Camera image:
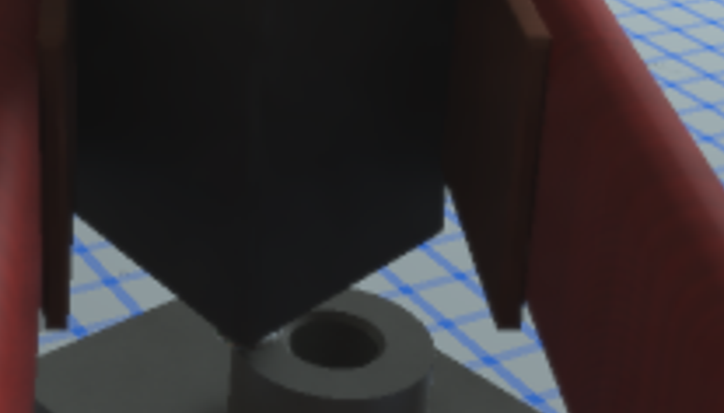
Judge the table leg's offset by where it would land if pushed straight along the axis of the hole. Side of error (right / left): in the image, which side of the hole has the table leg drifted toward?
Left

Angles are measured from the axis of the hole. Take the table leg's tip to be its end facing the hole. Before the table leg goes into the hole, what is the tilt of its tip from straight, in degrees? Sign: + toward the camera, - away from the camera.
-9°
